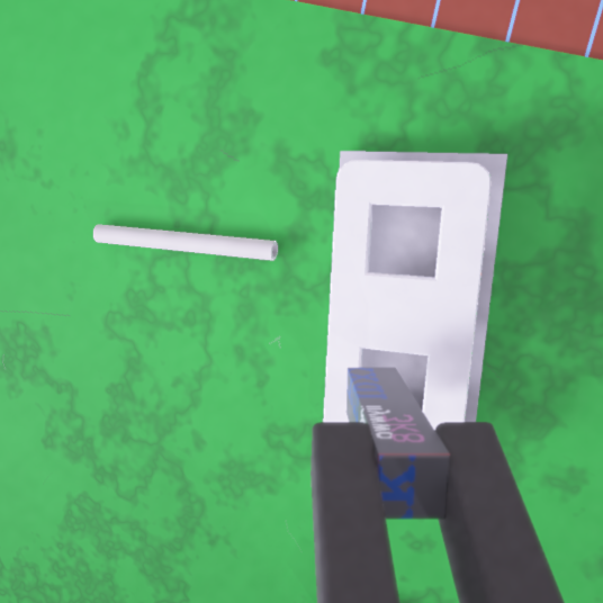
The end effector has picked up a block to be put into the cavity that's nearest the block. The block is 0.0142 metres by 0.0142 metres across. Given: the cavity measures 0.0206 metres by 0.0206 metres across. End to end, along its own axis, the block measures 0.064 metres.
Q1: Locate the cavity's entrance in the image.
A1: (391, 383)
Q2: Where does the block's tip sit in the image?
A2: (370, 389)
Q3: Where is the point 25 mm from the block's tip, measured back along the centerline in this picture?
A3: (383, 419)
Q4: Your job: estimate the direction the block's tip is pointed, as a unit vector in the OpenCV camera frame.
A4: [0.00, -0.25, 0.97]
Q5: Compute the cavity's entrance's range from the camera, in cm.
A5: 20.3 cm
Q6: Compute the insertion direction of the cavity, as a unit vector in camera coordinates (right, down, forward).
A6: [0.33, -0.23, 0.92]
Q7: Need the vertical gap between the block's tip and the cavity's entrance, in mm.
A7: 11.4
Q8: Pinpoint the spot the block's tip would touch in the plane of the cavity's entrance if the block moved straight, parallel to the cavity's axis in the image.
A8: (377, 379)
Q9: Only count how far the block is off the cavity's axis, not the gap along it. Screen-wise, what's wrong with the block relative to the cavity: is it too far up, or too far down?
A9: It's too far up on the screen.
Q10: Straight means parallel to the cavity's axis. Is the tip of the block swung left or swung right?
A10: It's swung left.
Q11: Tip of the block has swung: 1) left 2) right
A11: 1
